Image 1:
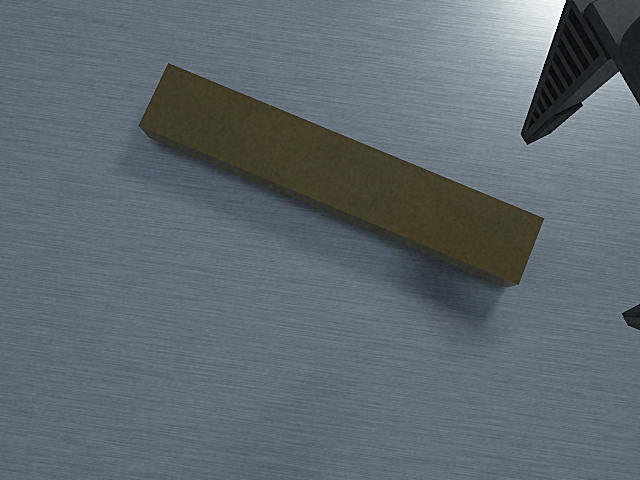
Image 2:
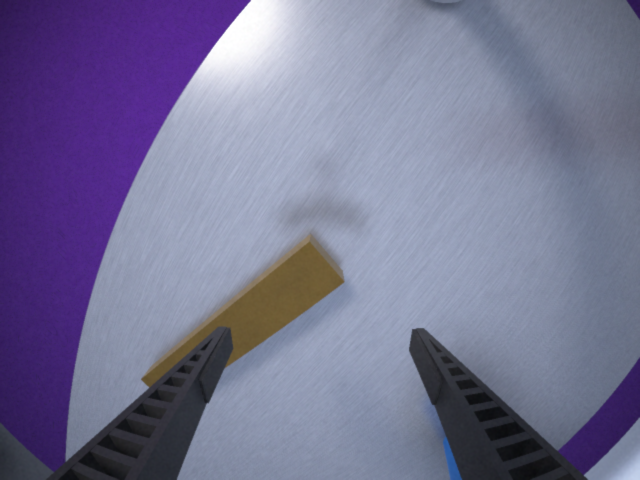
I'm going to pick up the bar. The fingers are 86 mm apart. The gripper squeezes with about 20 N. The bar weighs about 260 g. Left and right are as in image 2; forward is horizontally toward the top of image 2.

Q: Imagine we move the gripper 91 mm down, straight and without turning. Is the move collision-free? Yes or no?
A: Yes

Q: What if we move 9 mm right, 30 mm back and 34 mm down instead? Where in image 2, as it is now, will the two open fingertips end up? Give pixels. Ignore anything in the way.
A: (267, 350) and (404, 350)

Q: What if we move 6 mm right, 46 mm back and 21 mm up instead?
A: (246, 433) and (416, 431)

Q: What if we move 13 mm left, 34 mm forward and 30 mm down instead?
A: (218, 253) and (378, 254)

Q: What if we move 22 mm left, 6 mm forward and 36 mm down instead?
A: (212, 294) and (358, 297)
